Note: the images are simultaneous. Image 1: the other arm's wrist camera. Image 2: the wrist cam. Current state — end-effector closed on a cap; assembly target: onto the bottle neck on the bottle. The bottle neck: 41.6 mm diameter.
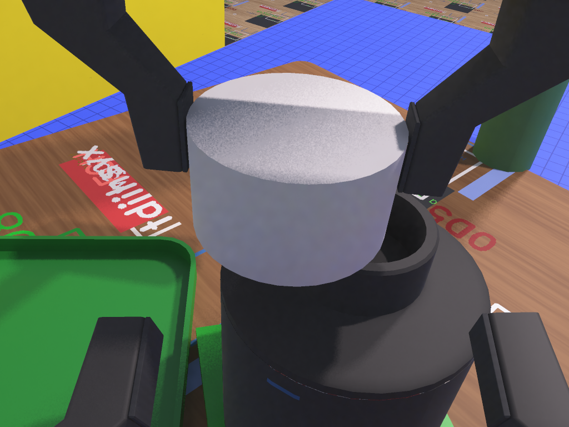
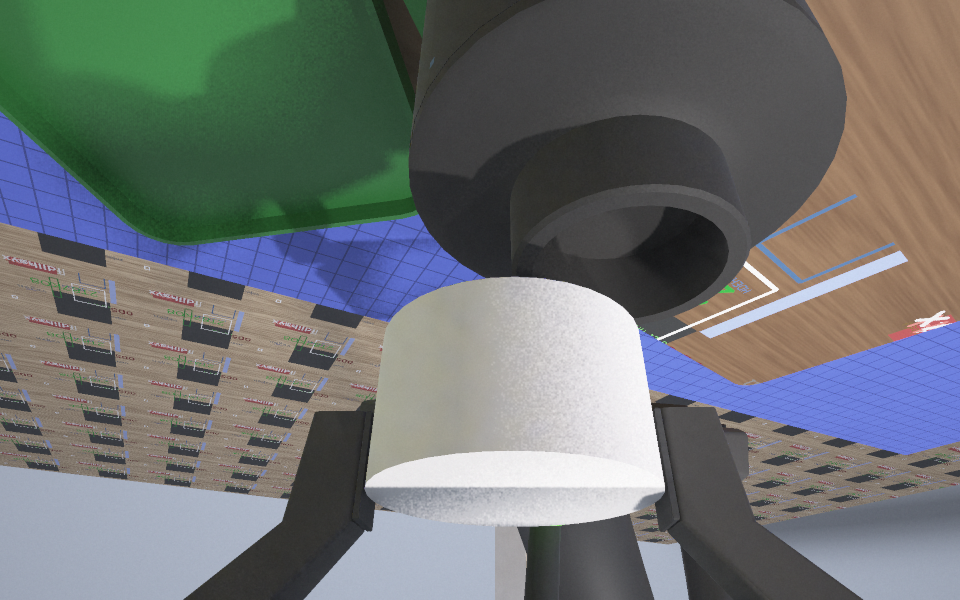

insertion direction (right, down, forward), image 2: [0.01, -0.84, 0.55]
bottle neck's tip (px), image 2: (627, 271)
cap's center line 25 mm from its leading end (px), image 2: (512, 481)
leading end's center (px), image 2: (510, 348)
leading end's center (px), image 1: (289, 216)
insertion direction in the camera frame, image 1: [-0.06, 0.77, 0.63]
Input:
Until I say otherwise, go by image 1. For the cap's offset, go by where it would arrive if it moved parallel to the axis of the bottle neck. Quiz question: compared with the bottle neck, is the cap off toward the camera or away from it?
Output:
Toward it
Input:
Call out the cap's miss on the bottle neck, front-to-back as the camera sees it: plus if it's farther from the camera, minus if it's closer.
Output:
-14.3 mm
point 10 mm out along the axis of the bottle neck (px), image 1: (371, 191)
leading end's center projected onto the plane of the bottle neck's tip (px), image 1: (287, 242)
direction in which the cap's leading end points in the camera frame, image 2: [0.01, -0.84, 0.55]
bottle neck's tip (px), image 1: (365, 219)
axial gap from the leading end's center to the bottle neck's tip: 8.8 mm
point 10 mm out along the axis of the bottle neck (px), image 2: (635, 318)
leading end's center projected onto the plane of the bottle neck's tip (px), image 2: (509, 310)
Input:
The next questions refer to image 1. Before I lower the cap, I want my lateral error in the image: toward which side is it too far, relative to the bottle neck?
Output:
The left.
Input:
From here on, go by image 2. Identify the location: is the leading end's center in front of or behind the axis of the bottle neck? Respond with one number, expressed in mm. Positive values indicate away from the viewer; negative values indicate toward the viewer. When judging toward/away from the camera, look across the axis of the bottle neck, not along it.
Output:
+9.6
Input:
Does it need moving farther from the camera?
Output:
No.
